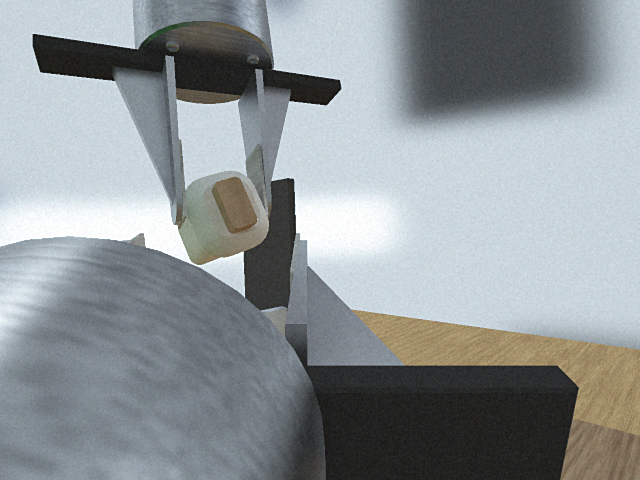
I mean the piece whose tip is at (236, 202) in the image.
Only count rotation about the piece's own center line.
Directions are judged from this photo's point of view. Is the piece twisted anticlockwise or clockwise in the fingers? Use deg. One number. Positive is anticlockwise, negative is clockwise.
17

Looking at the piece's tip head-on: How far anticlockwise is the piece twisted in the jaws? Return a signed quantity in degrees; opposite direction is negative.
17

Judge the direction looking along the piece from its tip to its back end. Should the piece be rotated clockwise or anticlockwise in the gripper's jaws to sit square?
clockwise
